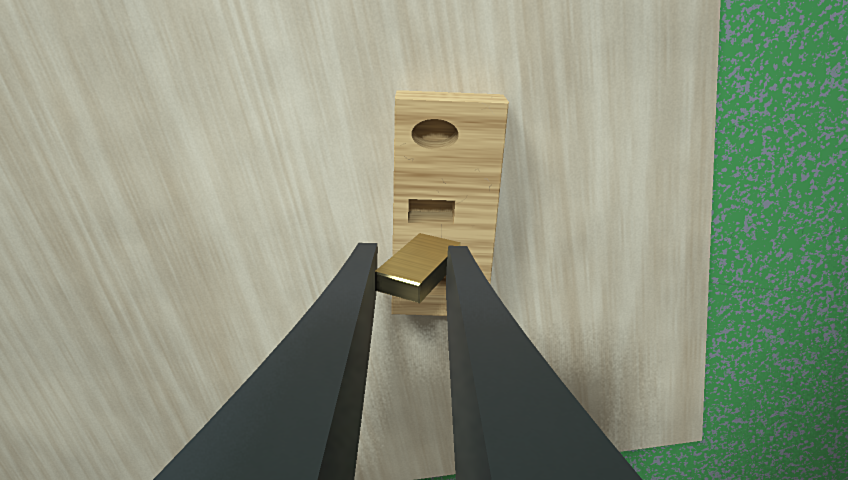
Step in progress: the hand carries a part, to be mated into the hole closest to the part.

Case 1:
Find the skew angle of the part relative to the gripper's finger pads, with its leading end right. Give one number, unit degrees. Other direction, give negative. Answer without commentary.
26
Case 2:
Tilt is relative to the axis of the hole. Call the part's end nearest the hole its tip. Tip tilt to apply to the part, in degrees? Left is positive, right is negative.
+26°
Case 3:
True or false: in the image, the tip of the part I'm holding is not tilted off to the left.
True
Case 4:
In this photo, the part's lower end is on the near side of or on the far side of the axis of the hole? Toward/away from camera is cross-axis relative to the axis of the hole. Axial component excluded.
near side
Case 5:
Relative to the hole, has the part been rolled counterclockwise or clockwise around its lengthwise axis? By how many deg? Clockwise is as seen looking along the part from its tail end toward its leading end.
0 deg
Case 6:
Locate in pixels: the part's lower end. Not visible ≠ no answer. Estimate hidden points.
(440, 246)
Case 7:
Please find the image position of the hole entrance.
(431, 211)
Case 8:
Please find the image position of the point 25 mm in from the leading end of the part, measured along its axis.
(403, 281)
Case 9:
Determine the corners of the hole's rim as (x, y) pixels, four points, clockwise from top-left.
(408, 198), (455, 200), (453, 224), (407, 222)
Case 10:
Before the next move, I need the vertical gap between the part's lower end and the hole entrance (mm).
34 mm
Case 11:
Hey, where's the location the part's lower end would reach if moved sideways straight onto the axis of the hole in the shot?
(433, 250)
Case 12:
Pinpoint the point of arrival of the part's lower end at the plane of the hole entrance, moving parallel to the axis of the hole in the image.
(437, 207)
